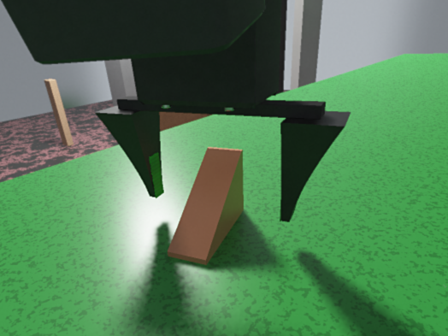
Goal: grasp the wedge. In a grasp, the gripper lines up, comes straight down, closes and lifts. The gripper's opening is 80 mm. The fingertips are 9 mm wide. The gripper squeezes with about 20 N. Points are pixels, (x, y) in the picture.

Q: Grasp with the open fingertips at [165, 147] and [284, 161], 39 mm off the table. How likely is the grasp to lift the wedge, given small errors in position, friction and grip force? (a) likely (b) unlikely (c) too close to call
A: c
